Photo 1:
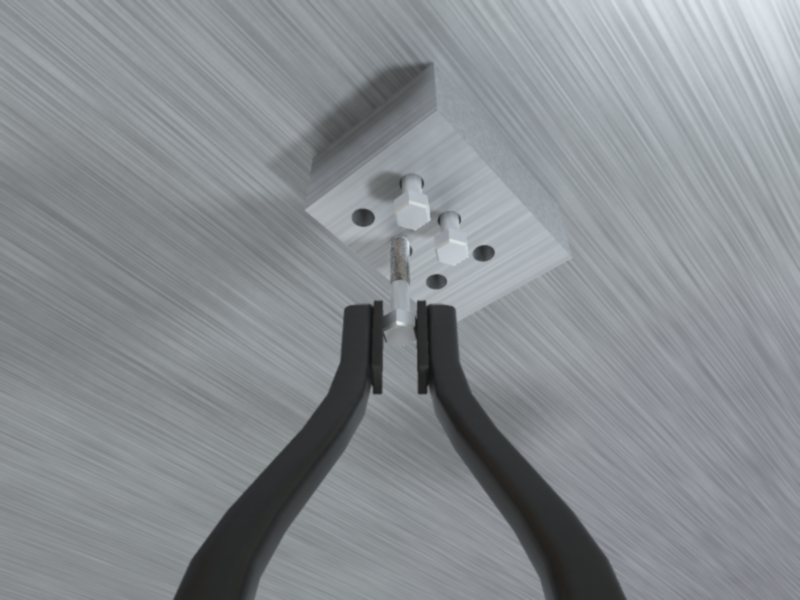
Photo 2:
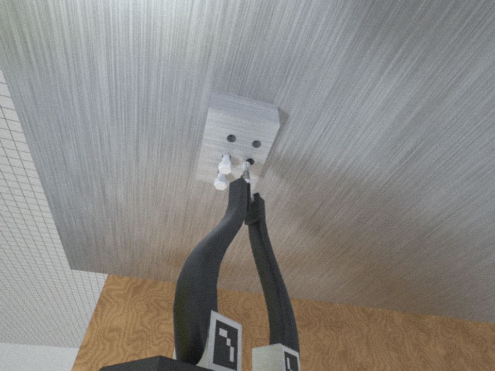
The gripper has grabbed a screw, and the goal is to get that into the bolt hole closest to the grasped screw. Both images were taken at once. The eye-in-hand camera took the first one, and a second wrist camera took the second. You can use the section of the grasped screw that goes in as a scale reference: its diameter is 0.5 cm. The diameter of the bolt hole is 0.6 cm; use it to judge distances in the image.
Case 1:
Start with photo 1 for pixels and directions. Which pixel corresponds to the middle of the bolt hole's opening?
x=401, y=251
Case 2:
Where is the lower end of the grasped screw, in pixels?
x=400, y=242
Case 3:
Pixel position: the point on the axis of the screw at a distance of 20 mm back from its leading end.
x=400, y=296
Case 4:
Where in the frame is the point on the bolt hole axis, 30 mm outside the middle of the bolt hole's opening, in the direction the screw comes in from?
x=401, y=334
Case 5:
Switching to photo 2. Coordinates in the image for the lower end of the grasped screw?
x=246, y=164
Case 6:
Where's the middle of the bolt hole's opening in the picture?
x=250, y=161
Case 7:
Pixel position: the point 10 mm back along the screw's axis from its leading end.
x=246, y=174
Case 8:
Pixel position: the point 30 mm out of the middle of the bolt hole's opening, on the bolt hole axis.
x=250, y=194
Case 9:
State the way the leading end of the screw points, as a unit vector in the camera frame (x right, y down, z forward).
[0.00, -0.71, 0.70]
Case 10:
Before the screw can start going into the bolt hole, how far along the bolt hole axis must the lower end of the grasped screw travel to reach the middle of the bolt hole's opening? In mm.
0.2 mm
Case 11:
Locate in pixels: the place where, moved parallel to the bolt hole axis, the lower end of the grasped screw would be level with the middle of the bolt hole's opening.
x=246, y=164
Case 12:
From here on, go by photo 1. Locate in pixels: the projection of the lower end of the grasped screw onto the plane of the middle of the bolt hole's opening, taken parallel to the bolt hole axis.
x=400, y=242
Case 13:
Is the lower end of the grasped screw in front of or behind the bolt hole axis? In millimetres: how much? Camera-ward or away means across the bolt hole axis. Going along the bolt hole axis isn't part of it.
3.0 mm in front
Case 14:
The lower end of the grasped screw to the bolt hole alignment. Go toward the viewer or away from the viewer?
away
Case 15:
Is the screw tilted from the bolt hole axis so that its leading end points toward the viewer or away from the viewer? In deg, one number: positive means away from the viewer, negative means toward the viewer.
0
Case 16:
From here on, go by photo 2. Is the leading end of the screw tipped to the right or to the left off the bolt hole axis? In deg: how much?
0 deg
